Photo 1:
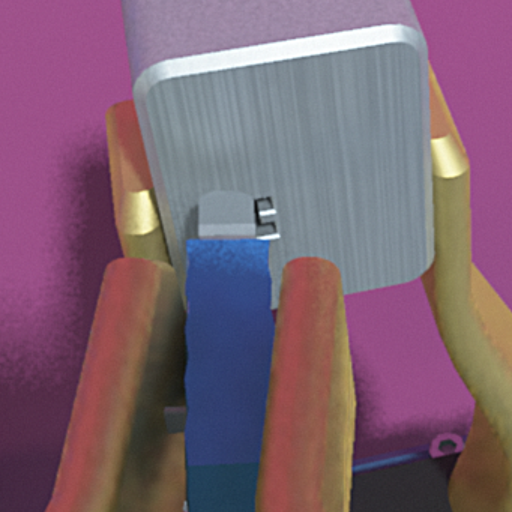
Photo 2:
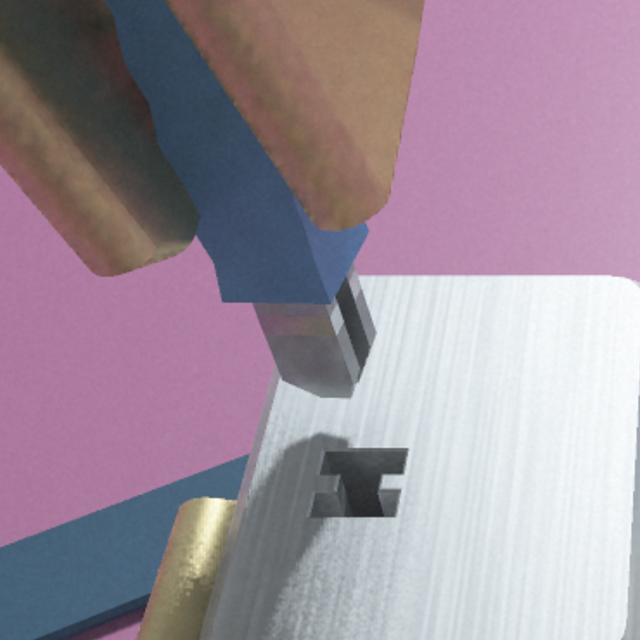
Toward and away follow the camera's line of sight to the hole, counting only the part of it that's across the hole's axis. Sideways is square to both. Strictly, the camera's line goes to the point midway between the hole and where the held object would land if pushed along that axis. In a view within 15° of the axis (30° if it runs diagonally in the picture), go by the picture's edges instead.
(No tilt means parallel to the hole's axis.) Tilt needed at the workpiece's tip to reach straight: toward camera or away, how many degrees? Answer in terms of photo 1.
Toward, 6°
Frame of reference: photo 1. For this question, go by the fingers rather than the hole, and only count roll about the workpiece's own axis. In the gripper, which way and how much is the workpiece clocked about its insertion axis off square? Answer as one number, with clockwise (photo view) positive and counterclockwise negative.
7°
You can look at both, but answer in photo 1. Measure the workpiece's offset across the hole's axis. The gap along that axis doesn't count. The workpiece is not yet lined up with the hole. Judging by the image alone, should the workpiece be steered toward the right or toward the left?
Toward the right
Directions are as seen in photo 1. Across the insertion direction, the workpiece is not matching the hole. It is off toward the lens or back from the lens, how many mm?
Toward the lens, 5 mm.
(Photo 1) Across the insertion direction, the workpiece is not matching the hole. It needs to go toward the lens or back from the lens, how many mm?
Back from the lens, 5 mm.
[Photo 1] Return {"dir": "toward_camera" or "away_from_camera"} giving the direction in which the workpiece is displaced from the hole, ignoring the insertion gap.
{"dir": "toward_camera"}
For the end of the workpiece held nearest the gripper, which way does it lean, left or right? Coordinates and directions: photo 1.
left
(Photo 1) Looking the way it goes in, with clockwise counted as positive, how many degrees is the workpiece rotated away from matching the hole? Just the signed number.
+8
